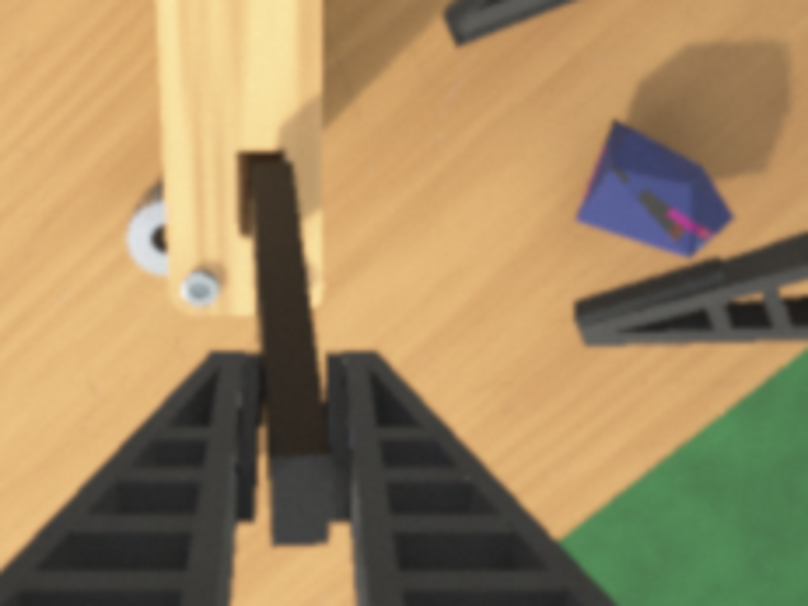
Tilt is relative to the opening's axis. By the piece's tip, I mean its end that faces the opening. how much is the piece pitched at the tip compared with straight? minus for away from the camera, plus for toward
+13.0°

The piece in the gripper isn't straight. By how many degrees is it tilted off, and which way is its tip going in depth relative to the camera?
13.0°, tip toward the camera

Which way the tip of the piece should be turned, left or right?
It should be turned to the right.

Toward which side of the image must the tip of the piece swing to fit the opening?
Right

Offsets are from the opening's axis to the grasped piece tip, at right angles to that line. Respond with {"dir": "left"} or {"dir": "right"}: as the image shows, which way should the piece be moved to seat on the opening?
{"dir": "left"}
